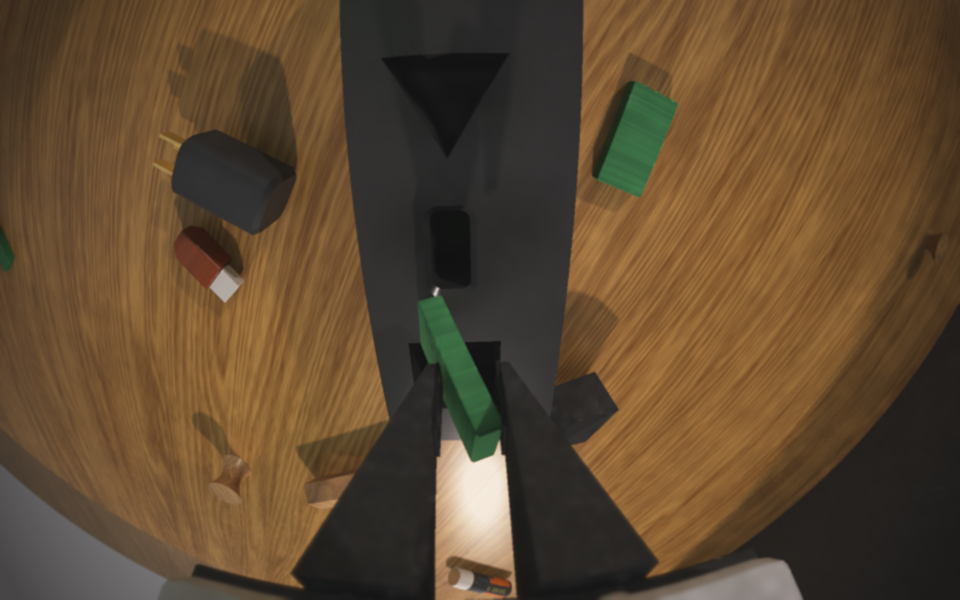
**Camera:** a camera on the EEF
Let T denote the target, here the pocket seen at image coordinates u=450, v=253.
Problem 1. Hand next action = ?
Swing the held block's tail end 24° left and 18° toward the camera, pivoting on its tip. Shift the held block 4 mm right and 19 mm toward the camera. Then guide it straight in.
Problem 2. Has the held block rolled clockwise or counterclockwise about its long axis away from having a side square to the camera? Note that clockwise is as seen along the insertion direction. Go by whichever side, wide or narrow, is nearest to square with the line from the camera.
Clockwise
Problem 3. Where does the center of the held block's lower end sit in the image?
(429, 319)
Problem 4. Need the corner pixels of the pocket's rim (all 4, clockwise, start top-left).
(428, 213), (470, 211), (471, 291), (433, 292)
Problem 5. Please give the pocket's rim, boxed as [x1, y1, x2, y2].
[428, 211, 471, 292]
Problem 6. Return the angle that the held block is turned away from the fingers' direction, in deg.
30
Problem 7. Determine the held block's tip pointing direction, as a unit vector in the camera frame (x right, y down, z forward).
[-0.39, -0.72, 0.57]
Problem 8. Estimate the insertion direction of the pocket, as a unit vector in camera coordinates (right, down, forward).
[-0.04, -0.50, 0.86]
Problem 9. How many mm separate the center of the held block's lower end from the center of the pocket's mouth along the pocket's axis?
9 mm
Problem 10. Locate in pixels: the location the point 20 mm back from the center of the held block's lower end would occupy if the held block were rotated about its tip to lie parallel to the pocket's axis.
(425, 359)
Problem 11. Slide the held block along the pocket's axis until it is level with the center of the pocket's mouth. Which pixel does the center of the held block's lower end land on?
(431, 305)
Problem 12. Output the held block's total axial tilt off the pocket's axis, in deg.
30
